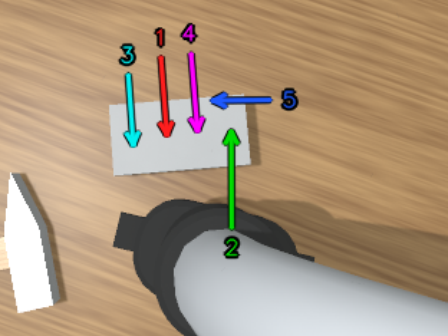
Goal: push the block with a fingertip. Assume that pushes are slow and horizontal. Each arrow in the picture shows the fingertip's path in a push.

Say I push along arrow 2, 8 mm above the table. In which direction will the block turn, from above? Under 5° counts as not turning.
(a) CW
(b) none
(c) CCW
c
